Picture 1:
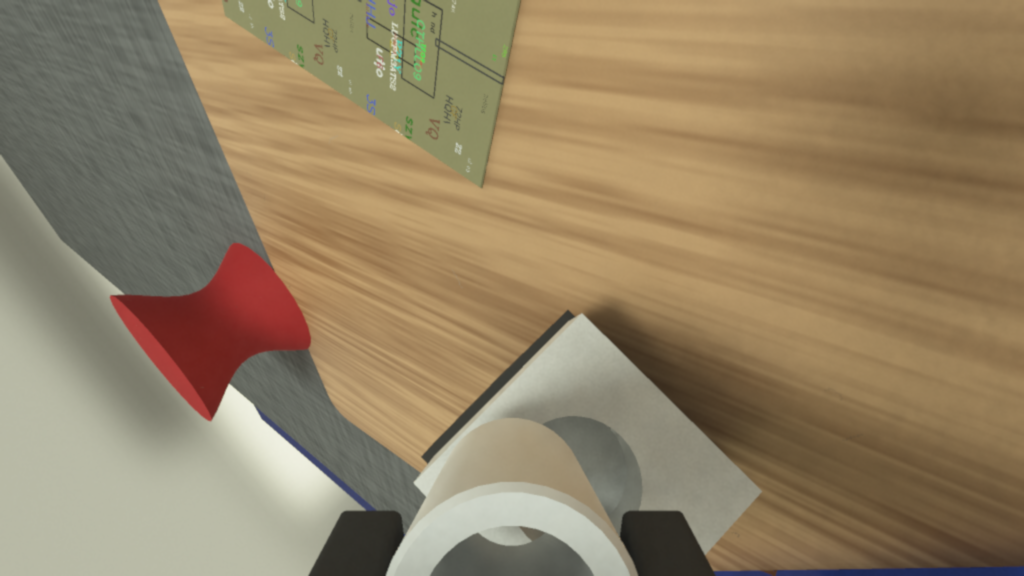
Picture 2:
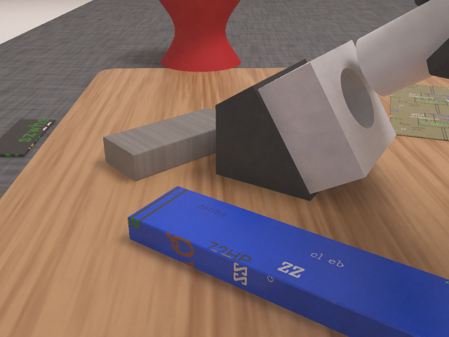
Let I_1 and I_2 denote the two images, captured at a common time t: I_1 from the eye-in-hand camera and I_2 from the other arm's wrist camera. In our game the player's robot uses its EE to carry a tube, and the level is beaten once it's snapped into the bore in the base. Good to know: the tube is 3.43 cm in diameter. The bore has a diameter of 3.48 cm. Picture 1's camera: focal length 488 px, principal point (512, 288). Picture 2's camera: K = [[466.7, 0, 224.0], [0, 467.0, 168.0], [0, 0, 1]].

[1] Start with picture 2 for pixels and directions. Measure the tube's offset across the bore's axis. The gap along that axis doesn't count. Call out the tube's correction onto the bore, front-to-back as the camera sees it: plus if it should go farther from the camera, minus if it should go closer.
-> -10.9 mm

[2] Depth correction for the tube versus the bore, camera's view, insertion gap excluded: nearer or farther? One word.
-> nearer

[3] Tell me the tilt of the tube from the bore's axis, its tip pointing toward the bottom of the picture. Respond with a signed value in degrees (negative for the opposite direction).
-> 1

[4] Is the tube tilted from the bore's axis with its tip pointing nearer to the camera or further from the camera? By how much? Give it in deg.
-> Further, 1 deg

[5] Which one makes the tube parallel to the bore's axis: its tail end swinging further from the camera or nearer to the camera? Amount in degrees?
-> Further, 1 deg

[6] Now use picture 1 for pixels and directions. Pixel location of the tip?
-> (511, 492)

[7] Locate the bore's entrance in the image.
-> (574, 485)

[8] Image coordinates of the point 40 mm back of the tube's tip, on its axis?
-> (511, 572)

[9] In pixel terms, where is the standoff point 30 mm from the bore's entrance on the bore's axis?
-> (594, 526)

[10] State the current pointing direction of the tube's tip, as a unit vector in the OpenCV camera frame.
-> [0.00, 0.11, 0.99]

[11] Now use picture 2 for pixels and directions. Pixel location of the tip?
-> (373, 67)

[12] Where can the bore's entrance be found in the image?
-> (357, 98)

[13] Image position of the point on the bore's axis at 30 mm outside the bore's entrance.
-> (412, 74)

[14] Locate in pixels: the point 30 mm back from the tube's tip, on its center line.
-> (427, 40)

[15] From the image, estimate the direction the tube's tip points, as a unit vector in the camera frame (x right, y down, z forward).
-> [-0.70, 0.30, 0.65]

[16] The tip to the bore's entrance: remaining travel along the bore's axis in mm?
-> 10.2 mm

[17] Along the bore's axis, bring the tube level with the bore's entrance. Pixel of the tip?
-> (356, 75)

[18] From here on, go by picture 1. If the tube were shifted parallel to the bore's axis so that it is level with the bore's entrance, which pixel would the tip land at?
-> (511, 481)
